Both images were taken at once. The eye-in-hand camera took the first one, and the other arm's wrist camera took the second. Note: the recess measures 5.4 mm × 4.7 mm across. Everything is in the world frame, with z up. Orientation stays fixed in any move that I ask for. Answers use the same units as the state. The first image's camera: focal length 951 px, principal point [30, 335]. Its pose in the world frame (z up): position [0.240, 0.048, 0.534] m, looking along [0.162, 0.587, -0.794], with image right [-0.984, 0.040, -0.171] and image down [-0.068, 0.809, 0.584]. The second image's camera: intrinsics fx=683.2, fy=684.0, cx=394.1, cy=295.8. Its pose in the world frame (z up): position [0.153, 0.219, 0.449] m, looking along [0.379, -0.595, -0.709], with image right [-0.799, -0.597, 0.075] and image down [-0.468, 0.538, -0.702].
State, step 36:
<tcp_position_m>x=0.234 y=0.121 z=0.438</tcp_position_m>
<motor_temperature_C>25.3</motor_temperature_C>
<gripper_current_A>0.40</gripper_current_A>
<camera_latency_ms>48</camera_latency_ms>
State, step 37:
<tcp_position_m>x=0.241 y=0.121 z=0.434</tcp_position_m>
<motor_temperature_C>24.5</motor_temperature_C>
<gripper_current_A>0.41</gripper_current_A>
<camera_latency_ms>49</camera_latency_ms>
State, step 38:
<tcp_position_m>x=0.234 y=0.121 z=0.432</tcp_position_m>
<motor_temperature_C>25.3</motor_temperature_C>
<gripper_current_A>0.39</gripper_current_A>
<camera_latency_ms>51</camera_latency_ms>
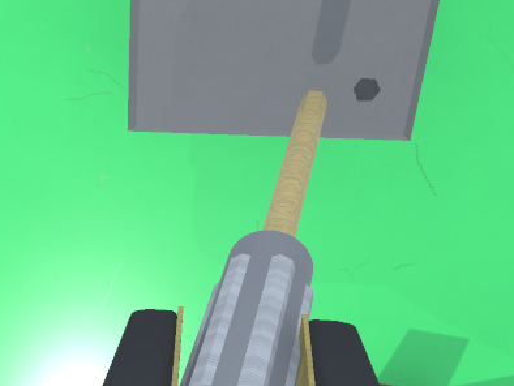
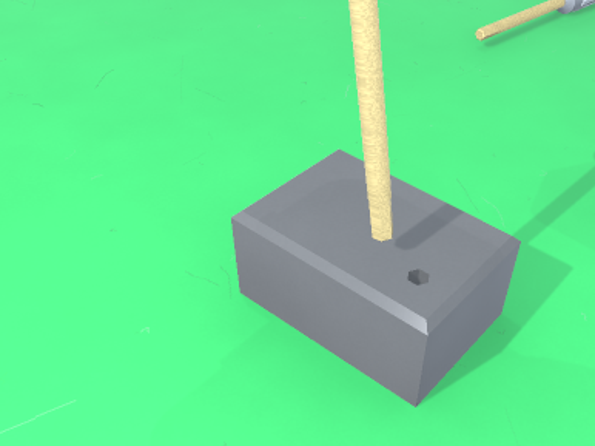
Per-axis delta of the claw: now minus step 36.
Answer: x=0.000 y=0.000 z=-0.006
